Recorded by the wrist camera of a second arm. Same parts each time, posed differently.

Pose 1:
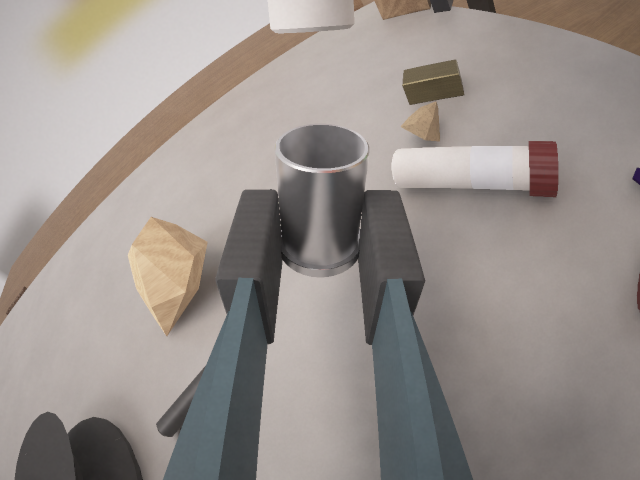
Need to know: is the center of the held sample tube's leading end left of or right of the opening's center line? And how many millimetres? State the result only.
left, 2.6 mm

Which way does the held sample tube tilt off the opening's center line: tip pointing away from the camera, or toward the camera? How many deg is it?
toward, 8°

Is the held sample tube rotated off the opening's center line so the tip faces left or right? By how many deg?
right, 4°
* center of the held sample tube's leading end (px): (312,29)
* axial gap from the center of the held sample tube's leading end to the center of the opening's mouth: 28.4 mm

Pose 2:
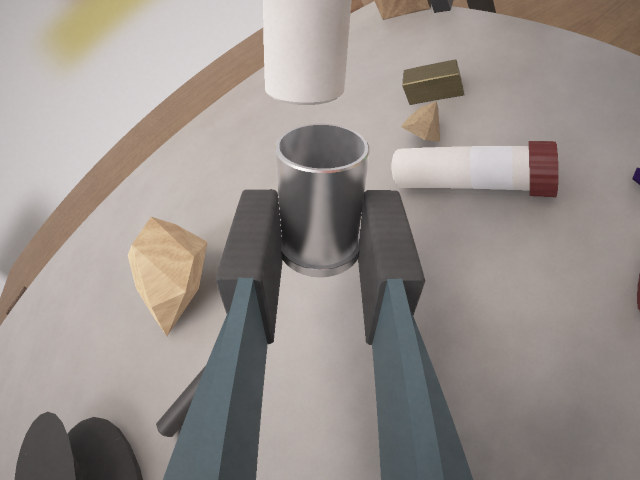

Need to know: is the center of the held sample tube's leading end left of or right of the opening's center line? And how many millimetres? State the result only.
left, 4.3 mm

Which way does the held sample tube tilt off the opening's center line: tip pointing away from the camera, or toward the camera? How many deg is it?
toward, 1°

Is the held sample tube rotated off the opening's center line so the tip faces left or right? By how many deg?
left, 2°
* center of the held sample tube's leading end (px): (304,91)
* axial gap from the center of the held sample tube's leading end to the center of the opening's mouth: 13.5 mm

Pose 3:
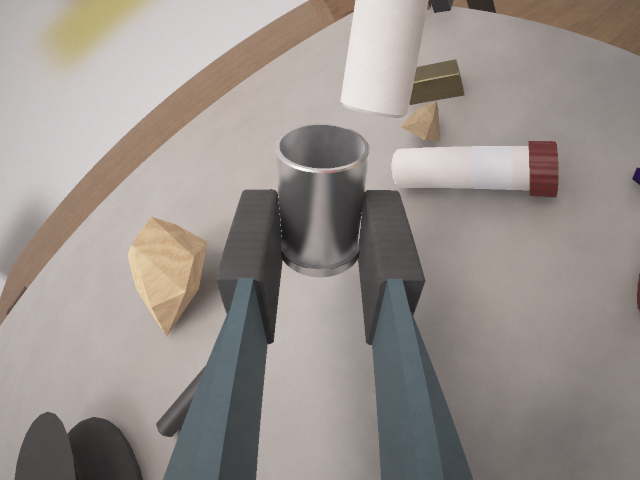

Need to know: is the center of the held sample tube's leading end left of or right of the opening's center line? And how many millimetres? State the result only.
right, 12.6 mm

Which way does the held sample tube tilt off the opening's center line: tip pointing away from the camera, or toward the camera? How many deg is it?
toward, 15°

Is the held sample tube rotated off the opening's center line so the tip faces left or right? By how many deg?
left, 5°
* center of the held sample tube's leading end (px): (373,110)
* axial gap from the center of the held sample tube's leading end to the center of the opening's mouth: 5.1 mm
